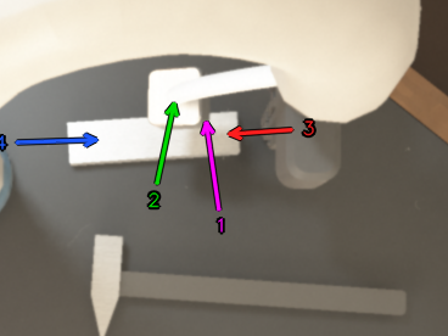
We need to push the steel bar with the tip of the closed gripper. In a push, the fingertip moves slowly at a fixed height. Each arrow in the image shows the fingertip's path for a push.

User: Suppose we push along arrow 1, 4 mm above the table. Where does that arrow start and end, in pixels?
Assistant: From (218, 209) to (206, 123)

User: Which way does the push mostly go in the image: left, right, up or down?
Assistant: up

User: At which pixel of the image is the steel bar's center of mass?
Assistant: (153, 138)

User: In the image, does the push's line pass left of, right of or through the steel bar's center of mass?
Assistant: Right of it

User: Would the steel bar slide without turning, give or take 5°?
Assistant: No.
